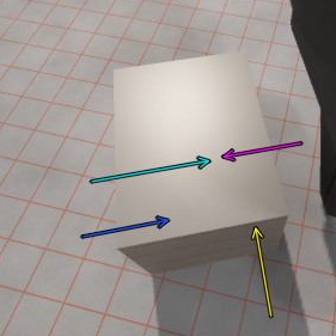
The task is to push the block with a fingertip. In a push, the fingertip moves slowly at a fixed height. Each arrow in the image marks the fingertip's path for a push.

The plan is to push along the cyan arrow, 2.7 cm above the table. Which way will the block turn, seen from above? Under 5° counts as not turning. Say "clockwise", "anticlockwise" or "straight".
straight
